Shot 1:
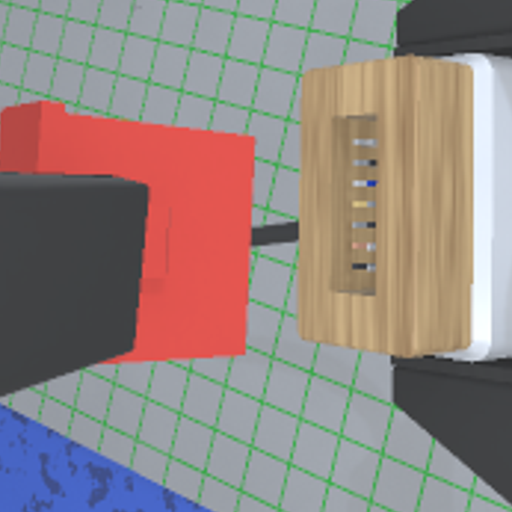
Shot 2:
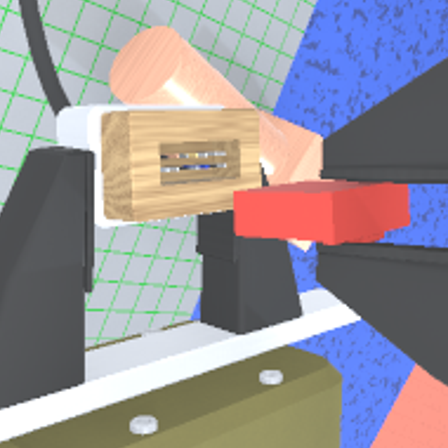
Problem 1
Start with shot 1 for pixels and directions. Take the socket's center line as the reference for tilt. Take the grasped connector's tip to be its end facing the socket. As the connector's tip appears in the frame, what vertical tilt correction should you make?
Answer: Tip tilted up

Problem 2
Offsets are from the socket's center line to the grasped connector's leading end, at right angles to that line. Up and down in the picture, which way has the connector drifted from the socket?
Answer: Down

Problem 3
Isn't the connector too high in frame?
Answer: No

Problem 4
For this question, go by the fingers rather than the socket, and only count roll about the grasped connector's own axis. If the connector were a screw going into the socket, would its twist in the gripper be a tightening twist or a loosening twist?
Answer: It would be a loosening twist of 9 degrees.

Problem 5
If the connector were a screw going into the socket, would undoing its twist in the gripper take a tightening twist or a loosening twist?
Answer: It would take a tightening twist of 9 degrees.

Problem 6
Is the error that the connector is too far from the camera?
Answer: No

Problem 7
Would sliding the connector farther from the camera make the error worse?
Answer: No

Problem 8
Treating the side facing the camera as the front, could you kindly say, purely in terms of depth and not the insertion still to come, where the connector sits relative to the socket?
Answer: In front of it
